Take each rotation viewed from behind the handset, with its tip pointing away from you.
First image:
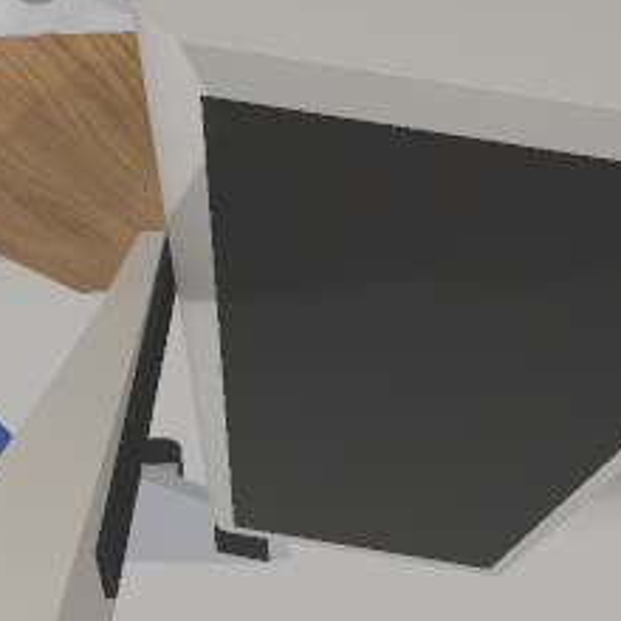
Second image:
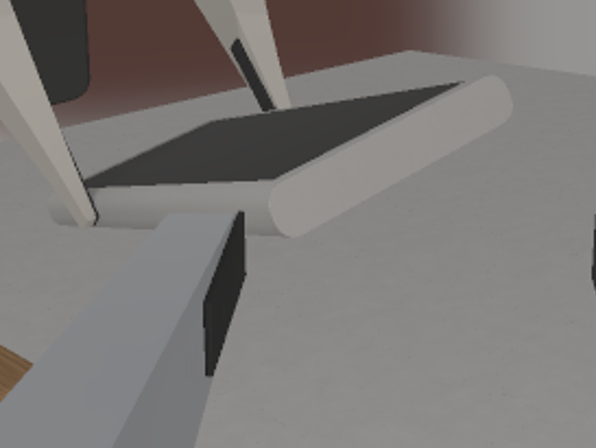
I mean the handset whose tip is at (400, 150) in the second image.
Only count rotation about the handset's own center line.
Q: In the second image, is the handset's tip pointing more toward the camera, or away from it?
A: Toward
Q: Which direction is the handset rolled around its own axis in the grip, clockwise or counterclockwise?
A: Clockwise
